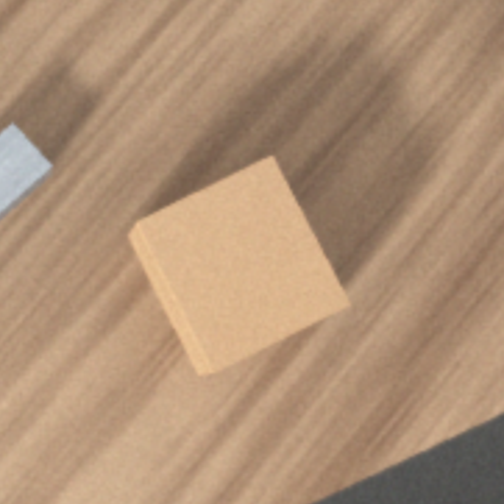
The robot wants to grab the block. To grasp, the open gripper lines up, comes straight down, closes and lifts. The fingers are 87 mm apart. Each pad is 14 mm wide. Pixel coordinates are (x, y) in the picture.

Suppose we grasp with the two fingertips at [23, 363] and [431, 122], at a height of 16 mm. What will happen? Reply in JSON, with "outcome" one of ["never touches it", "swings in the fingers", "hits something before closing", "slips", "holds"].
{"outcome": "holds"}
